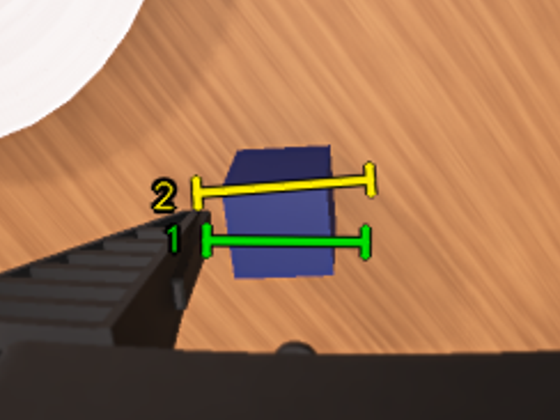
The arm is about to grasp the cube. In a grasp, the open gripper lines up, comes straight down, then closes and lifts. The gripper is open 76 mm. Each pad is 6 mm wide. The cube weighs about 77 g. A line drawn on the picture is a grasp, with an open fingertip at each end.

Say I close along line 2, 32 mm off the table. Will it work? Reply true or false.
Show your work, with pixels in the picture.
Open fingertips: (197, 193) and (370, 179)
Way in: clear.
The fingers overlap it by 12 mm from their tips.
Width at the pads: 44 mm
Once gripped, the pads press on it head-on.
Weight: about 77 g
Center of mass: (283, 210), 17 mm horizontally from the middle of where it's gripped
The pads can hold that.
Answer: true
